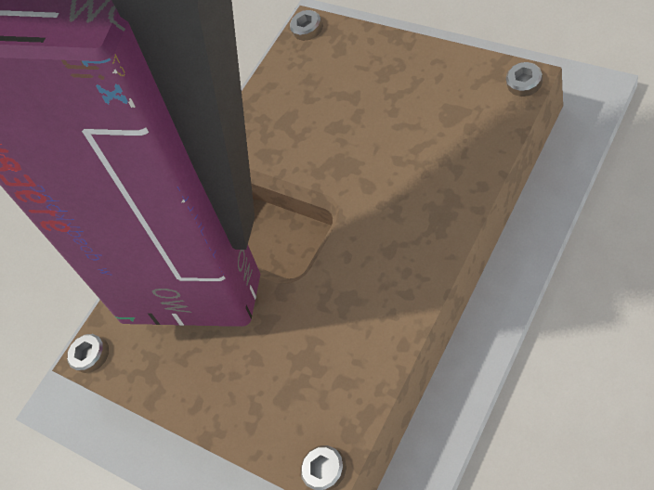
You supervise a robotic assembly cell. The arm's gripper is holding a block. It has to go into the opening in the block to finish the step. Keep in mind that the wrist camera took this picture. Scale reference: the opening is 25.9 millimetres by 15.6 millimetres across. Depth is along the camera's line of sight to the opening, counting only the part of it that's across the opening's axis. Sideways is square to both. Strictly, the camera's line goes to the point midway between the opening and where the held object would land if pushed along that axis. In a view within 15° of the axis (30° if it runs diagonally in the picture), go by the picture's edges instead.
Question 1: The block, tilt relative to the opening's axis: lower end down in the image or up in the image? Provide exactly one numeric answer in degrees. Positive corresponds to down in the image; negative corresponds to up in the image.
13.9
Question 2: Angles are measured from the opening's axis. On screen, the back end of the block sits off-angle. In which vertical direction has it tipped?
Up
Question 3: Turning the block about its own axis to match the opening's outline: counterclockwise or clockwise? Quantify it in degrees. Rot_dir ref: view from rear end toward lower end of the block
Clockwise, 25.4 degrees
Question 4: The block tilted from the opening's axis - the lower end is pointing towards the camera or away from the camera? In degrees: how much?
Away, 3.3 degrees
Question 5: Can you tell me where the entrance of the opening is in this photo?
(258, 222)
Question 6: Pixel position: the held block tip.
(192, 298)
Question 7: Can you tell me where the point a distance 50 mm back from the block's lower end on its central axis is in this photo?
(38, 53)
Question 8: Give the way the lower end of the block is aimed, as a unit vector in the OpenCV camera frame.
[-0.05, 0.51, 0.86]
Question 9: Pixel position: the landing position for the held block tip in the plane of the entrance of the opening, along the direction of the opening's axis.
(205, 307)
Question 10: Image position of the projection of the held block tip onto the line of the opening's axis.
(247, 210)
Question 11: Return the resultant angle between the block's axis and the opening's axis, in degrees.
14.3 degrees
